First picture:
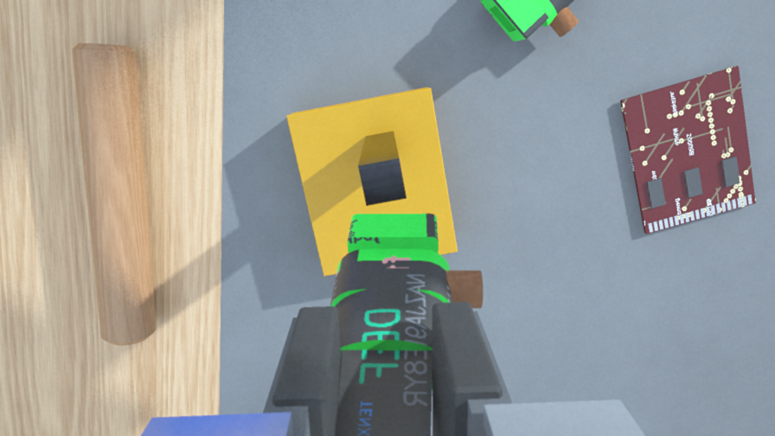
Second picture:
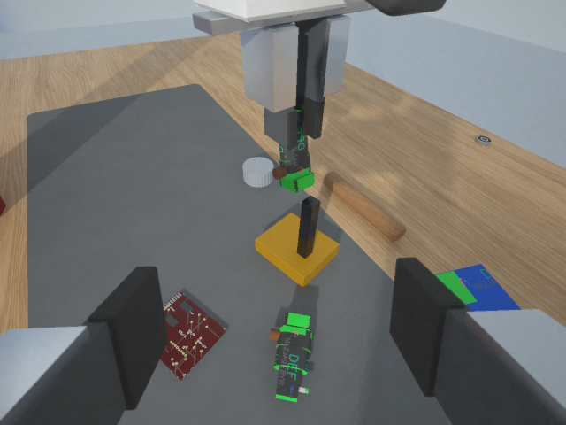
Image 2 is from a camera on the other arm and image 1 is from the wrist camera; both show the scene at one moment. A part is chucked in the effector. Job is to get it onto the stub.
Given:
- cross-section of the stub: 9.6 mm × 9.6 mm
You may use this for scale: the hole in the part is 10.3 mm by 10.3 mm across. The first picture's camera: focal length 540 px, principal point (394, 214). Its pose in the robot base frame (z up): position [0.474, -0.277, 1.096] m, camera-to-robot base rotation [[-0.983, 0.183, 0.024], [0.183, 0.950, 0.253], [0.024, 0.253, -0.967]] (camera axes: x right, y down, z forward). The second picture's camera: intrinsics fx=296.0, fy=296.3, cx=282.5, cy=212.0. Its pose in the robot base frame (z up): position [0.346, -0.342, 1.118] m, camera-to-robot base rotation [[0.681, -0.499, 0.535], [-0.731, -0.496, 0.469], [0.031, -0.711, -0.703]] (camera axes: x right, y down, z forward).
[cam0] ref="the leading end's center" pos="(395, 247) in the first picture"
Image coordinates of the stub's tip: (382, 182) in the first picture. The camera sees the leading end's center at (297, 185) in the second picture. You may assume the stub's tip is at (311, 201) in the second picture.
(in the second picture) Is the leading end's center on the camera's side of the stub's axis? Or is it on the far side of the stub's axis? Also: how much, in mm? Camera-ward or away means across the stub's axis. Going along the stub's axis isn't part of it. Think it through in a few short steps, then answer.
Leading end at (297, 185), stub at (311, 201)
Gap along the axis ≈ 6.7 mm
Pushed straight on, it lands at (296, 192)
Its miss has a component of 7.2 px away from the camera
Scale that way ≈ 0.91 px/mm
Offset = 7.2 / 0.91 = 7.9 mm
=> 7.9 mm to the far side

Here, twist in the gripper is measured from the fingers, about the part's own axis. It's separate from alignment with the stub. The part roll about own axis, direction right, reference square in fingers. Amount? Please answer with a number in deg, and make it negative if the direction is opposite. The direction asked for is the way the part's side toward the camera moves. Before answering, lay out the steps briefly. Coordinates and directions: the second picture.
Across its leading end, its midline runs from (287, 189) to (306, 181)
Square in the fingers, that would run from (287, 189) to (307, 181)
So it's rolled about 1° right
=> 1

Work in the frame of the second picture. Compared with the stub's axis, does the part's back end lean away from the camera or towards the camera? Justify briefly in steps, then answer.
Leading end at (297, 185)
20 mm back along its center line: (294, 158)
If it were straight, that would be at (299, 162)
The difference has a component of 4.4 px away from the camera
At about 0.85 px/mm, that's 4.4 / 0.85 = 5.2 mm
Its back end leans asin(5.2 / 20) = 15° that way, so its leading end points towards the camera
=> Away

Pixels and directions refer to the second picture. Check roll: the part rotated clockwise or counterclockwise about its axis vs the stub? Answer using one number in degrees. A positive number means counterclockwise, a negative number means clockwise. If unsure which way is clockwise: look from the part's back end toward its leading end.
-9

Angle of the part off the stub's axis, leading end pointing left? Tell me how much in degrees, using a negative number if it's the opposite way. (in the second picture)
-10

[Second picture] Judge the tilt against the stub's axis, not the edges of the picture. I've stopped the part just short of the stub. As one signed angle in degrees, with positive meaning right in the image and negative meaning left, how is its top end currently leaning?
-10°

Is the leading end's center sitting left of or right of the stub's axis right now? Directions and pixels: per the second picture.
Left

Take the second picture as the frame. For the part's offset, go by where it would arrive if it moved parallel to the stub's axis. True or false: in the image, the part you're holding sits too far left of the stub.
True
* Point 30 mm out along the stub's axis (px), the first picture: (382, 215)
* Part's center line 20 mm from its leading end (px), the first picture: (391, 308)
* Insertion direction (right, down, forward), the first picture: [-0.02, -0.25, 0.97]
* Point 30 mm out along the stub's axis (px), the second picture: (315, 166)
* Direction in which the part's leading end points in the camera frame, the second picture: [0.11, 0.87, 0.48]
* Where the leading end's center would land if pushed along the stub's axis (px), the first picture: (394, 238)

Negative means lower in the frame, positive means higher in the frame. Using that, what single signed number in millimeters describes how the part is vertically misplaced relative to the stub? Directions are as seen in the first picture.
-13.5 mm

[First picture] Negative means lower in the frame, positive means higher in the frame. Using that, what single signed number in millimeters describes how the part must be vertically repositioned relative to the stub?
+13.5 mm
